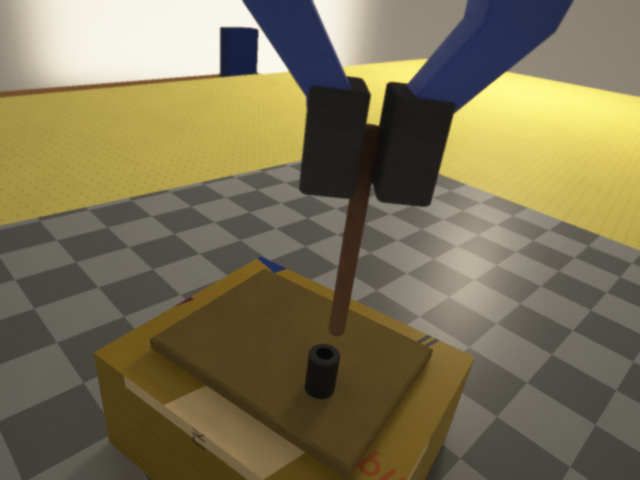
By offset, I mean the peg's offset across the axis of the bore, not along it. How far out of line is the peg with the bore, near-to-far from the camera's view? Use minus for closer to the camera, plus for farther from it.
-0.9 mm
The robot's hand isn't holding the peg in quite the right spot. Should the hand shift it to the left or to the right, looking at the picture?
It should shift it to the left.
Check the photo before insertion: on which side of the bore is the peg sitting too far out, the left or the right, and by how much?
The right, 2.0 mm
